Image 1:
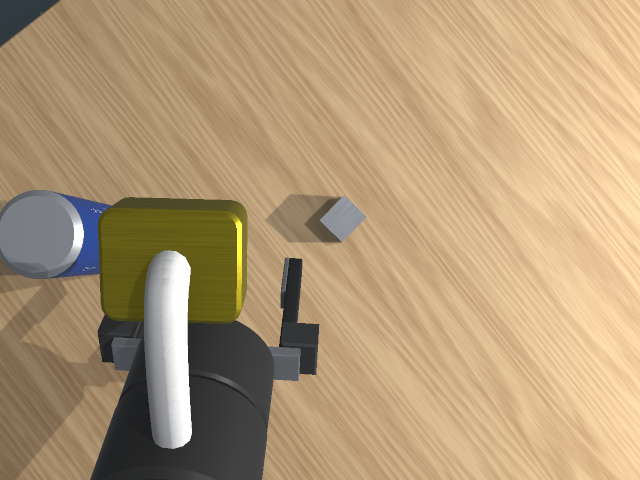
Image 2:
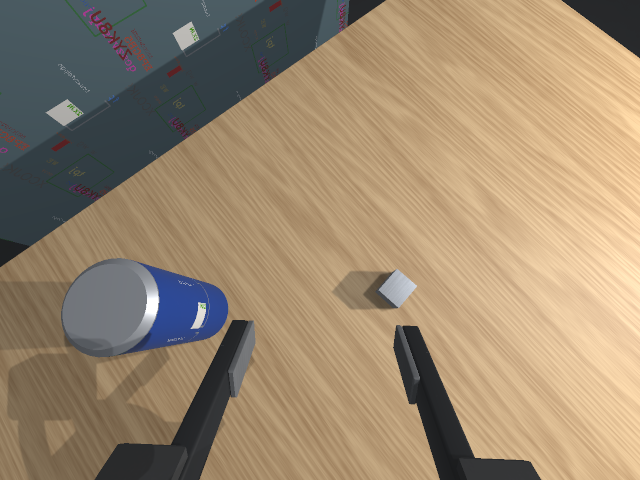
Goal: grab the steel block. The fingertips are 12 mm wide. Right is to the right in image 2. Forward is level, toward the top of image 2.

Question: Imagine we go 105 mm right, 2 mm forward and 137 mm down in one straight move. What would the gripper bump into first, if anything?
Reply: Nothing
